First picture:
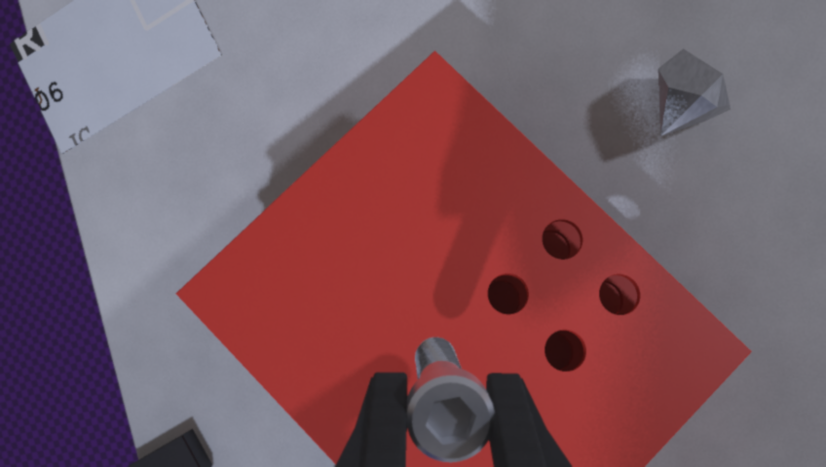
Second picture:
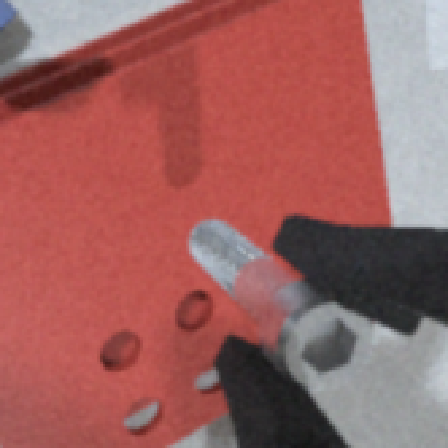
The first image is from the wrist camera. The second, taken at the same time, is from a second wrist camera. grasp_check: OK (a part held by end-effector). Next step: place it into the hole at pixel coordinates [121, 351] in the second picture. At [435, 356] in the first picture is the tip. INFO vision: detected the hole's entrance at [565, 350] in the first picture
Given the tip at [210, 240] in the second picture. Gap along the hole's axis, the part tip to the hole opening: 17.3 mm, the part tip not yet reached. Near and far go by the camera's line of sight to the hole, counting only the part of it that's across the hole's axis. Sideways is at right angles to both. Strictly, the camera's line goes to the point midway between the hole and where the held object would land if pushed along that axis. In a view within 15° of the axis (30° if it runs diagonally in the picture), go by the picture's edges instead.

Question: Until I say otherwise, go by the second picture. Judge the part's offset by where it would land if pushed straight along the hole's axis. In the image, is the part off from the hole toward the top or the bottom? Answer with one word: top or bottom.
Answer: top
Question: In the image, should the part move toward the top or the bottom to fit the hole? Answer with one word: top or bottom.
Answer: bottom
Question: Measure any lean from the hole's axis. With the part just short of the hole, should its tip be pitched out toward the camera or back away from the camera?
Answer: Out toward the camera
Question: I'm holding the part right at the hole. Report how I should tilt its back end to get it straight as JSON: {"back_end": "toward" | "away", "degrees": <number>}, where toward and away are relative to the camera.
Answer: {"back_end": "away", "degrees": 12}
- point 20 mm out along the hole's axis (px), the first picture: [579, 349]
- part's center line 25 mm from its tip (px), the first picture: [440, 378]
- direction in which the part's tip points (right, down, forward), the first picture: [-0.03, -0.06, 1.00]
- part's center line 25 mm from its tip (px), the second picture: [249, 275]
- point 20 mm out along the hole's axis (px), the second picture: [154, 389]
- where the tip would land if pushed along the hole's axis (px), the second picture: [176, 218]
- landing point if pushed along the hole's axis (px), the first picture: [433, 357]
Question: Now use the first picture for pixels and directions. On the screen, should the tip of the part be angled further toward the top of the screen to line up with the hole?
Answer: No
